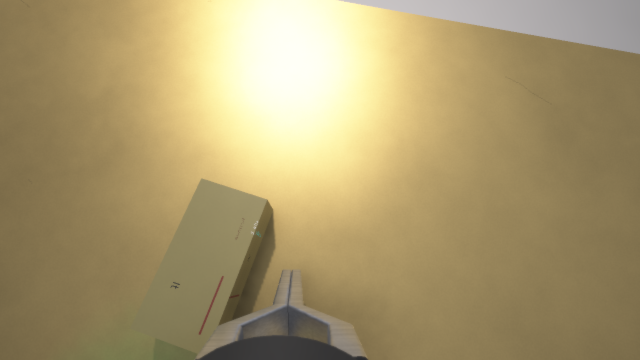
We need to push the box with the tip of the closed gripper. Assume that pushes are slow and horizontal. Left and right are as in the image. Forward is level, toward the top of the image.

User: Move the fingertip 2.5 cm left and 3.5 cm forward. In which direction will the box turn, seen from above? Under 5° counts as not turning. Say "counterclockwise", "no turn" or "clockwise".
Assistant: counterclockwise

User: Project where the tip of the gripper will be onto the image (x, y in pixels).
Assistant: (245, 217)

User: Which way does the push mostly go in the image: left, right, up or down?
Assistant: up

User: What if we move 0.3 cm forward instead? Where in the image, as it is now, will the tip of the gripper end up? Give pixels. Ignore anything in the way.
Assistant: (292, 281)

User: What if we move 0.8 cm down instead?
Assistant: (293, 288)
